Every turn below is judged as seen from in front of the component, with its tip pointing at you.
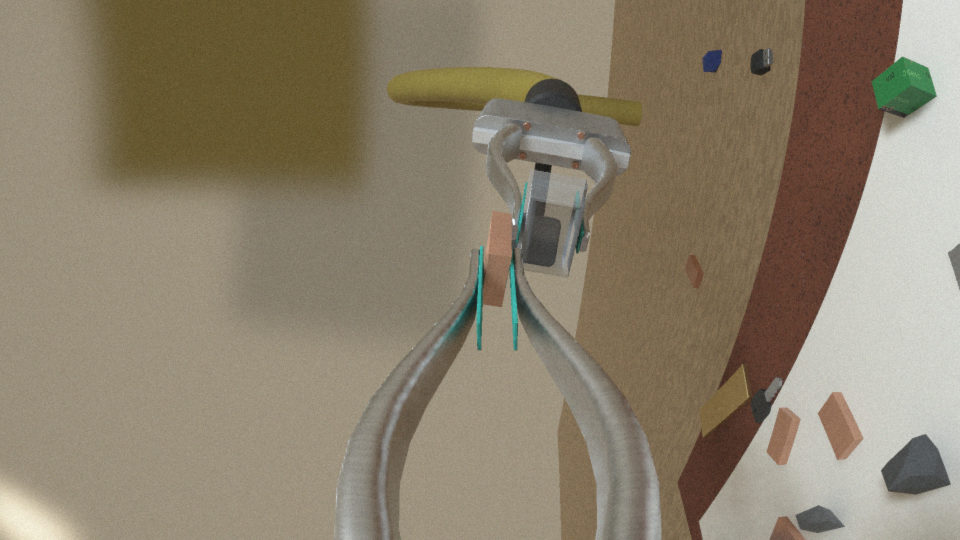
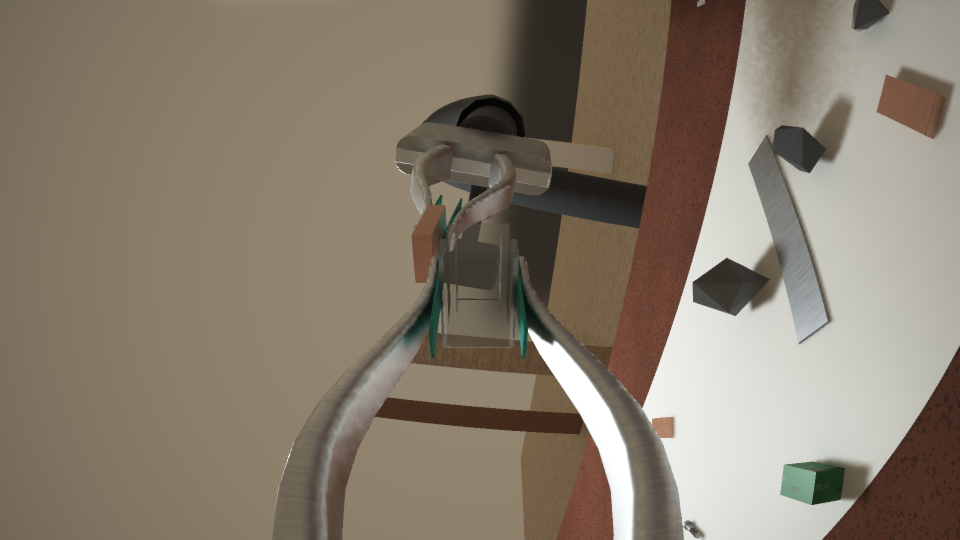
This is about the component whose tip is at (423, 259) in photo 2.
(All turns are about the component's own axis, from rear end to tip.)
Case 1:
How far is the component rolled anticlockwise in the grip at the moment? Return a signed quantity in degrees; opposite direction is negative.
9
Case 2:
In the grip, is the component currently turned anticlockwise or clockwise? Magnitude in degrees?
9° anticlockwise
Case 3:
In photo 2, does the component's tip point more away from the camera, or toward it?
toward
